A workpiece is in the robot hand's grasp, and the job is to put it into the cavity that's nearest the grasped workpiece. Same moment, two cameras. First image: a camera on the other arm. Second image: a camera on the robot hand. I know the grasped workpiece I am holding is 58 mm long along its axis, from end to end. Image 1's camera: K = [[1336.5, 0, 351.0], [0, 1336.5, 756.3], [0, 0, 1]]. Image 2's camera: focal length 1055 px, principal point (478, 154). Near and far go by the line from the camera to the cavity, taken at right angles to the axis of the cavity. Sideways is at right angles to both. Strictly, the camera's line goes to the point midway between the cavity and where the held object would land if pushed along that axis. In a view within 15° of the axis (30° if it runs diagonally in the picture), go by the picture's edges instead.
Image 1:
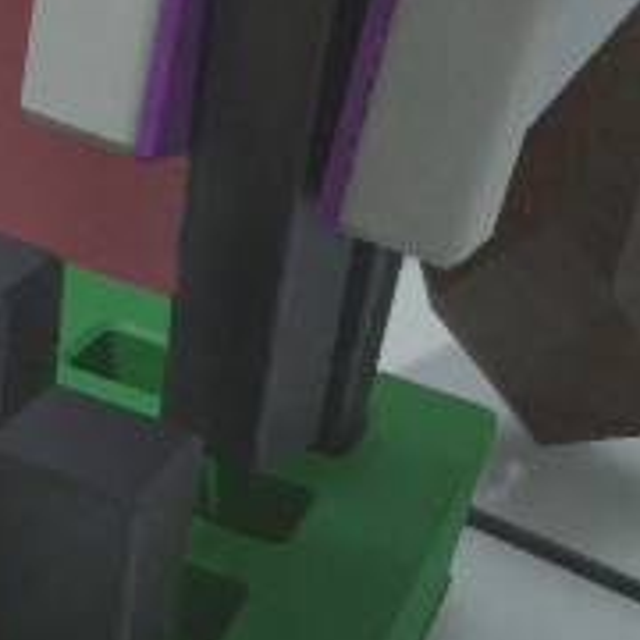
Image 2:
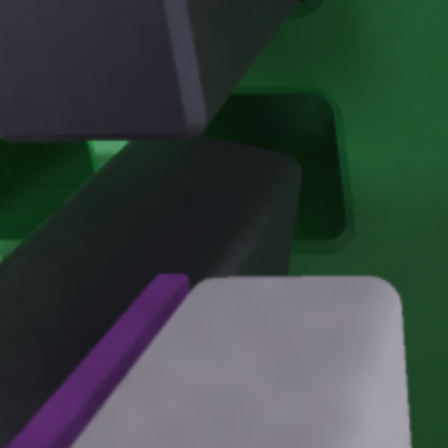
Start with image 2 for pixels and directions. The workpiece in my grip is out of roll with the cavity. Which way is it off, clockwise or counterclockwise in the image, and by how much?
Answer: Clockwise, by 14°.

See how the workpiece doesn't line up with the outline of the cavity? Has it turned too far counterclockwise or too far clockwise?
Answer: clockwise

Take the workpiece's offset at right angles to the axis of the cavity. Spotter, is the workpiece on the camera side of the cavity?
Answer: No

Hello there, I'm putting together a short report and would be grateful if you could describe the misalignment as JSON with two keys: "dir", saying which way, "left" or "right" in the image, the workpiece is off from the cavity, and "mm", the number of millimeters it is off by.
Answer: {"dir": "left", "mm": 1.5}

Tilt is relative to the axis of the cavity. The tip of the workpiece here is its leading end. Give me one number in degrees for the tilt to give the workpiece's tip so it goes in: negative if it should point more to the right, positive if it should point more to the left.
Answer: +3°

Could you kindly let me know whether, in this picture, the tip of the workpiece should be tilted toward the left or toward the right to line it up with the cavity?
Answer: The tip should be tilted toward the left.

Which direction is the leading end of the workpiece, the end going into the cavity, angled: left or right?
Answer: right

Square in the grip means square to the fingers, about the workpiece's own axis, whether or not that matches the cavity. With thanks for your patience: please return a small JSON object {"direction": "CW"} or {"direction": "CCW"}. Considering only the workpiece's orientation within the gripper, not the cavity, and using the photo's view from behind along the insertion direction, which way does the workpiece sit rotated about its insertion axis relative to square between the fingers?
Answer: {"direction": "CW"}

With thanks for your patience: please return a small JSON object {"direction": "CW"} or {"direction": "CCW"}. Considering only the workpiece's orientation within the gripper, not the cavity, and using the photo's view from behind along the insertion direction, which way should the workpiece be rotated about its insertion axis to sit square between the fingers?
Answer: {"direction": "CCW"}

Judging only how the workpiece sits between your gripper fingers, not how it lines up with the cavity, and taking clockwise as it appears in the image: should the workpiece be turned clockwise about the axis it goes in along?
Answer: No
